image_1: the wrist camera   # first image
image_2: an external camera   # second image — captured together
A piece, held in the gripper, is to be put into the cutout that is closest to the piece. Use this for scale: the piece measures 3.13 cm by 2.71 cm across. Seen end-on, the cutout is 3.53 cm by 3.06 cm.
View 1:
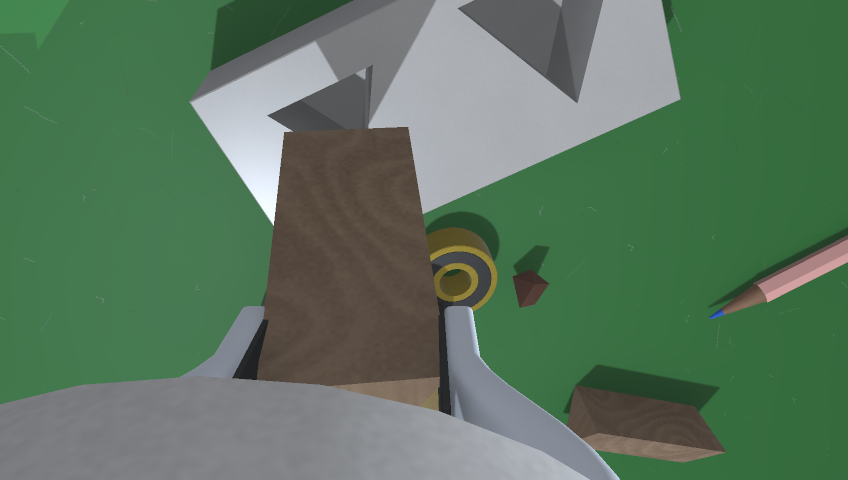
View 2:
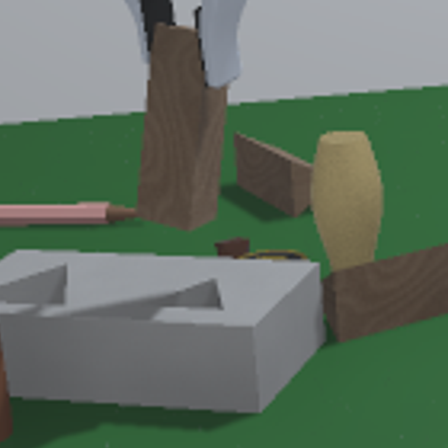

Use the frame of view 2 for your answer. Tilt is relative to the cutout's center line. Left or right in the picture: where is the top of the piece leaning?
Right
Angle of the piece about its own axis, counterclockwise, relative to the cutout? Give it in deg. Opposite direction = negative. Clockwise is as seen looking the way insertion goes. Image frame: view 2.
-23
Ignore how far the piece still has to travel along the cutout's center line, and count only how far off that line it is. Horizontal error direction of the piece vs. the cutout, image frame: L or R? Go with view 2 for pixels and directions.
L
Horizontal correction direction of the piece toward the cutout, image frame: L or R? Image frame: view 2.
R
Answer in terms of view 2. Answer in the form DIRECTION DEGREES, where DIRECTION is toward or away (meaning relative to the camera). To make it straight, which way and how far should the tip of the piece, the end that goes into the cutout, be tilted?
away 7
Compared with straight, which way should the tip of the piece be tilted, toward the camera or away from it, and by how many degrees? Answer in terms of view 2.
Away from the camera, 7°
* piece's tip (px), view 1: [349, 158]
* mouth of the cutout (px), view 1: [335, 120]
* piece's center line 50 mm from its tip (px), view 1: [353, 302]
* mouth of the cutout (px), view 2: [192, 297]
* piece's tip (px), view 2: [180, 222]
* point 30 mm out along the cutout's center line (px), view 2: [185, 223]
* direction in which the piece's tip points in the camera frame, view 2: [-0.10, 1.00, 0.02]
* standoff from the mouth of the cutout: 30 mm
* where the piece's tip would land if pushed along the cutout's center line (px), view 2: [187, 295]
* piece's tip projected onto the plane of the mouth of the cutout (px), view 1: [347, 120]
